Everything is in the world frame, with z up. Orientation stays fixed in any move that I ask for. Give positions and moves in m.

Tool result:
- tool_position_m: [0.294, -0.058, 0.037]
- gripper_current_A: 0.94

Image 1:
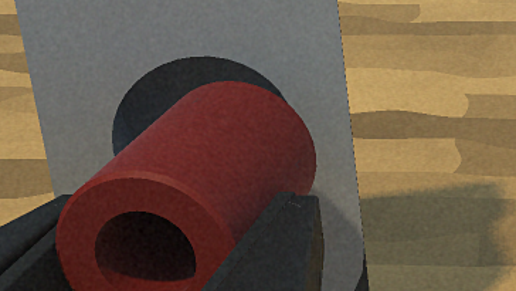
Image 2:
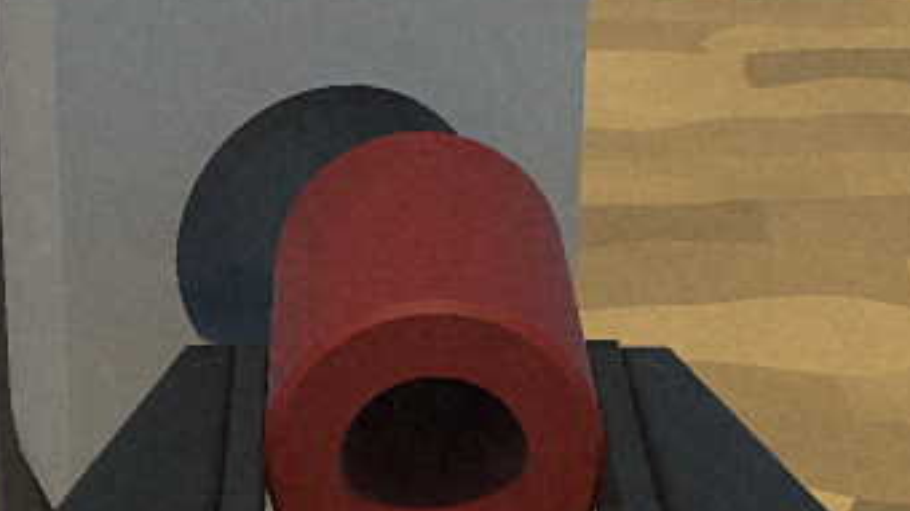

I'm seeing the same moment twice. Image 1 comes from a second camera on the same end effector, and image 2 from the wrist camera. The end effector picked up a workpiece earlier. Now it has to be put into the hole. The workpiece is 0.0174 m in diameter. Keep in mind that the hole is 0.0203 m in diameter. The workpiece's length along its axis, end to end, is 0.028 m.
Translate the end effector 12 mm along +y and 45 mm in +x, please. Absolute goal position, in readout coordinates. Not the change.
[0.339, -0.046, 0.037]
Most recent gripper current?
0.94 A
